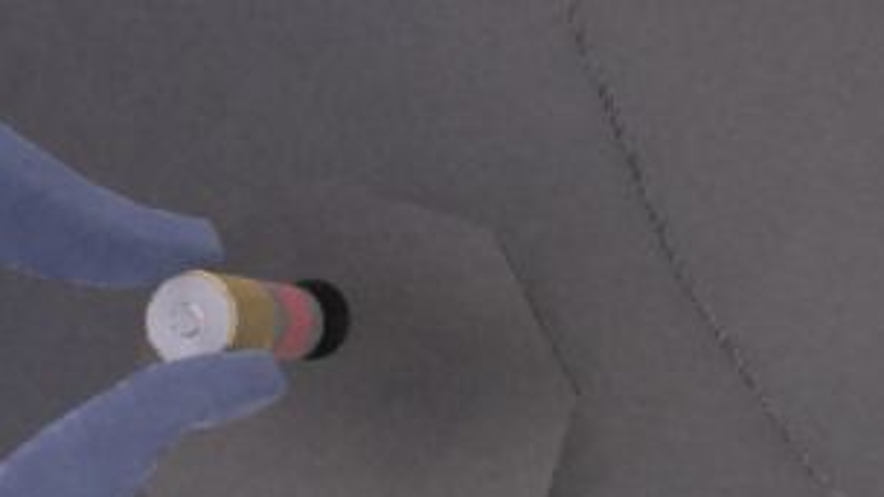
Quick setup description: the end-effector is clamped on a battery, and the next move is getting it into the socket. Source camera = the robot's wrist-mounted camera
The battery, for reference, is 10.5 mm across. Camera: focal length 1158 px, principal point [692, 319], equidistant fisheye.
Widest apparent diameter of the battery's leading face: 71 px
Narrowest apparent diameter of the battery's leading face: 67 px
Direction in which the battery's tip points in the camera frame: [-0.10, 0.01, 0.99]
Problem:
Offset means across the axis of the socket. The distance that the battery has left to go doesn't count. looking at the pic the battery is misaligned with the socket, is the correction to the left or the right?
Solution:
to the right
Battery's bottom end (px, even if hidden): [288, 322]
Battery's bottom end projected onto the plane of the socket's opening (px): [303, 324]
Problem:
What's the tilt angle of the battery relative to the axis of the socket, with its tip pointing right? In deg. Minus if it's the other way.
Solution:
-1
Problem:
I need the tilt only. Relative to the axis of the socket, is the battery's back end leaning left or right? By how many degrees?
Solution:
1° right
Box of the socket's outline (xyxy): [272, 278, 350, 360]
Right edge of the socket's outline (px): [350, 319]
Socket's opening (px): [311, 319]
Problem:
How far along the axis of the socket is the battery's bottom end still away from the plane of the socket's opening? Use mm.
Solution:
Hard to tell from nearly end-on: roughly 3 to 22 mm. A look from the side would help.
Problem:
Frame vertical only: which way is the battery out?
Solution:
Toward the bottom
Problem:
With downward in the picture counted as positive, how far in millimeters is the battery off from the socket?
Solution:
+1 mm
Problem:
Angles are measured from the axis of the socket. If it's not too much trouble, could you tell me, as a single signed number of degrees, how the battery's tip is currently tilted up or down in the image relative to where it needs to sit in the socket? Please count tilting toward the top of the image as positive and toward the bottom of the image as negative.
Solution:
+2°
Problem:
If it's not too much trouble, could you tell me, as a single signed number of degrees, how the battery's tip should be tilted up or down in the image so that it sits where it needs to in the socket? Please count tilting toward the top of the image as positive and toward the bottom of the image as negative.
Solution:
-2°
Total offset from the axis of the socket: 1 mm
